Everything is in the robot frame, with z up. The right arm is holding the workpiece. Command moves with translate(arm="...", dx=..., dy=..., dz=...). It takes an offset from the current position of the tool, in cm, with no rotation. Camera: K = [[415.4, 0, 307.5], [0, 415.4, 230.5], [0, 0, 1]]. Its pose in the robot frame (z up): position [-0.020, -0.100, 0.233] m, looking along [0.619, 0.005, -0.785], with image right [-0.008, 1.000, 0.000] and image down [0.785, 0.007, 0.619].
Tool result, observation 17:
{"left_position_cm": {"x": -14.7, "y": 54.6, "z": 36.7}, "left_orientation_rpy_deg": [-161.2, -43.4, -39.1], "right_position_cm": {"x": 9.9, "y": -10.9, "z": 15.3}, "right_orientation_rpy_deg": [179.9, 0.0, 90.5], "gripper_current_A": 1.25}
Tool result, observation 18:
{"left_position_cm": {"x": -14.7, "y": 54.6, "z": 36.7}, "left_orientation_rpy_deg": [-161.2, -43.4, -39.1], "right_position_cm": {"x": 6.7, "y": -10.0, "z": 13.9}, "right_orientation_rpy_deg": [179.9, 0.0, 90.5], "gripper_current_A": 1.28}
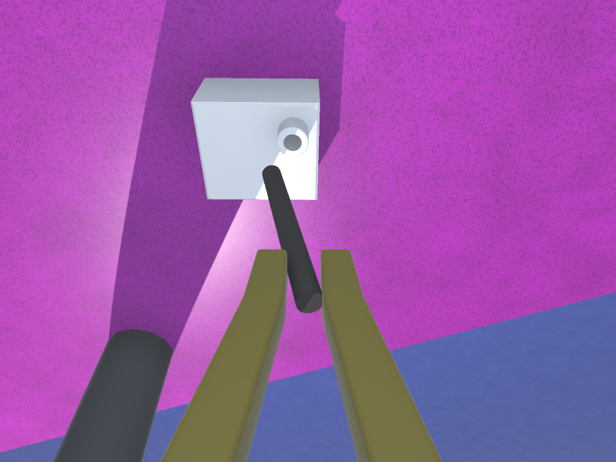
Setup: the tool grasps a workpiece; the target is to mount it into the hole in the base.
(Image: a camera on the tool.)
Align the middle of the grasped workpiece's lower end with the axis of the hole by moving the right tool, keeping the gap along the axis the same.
translate(arm="right", dx=0.0, dy=0.8, dz=0.0)

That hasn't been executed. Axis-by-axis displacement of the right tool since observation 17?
{"x": -3.2, "y": 0.9, "z": -1.4}
